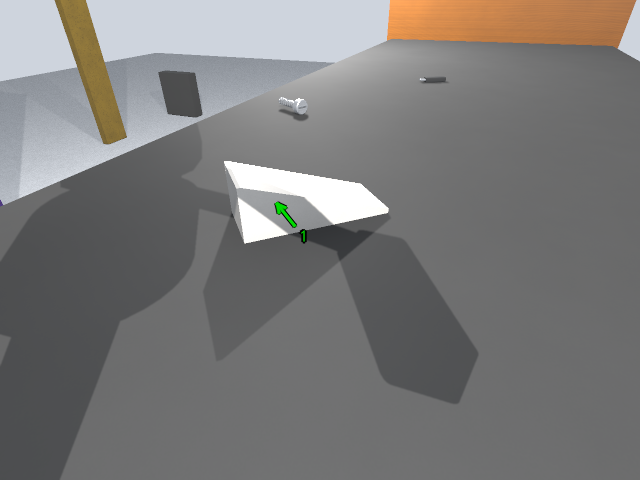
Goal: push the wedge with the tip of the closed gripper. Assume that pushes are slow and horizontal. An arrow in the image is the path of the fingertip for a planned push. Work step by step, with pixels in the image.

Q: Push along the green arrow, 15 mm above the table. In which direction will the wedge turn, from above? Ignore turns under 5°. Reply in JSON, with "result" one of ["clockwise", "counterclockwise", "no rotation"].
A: Center of mass: (289, 199)
Path: (294, 225) to (277, 203)
Looking along the push, its line passes 10 mm left of the center of mass.
Pushing on the left turns it clockwise.
Answer: {"result": "clockwise"}
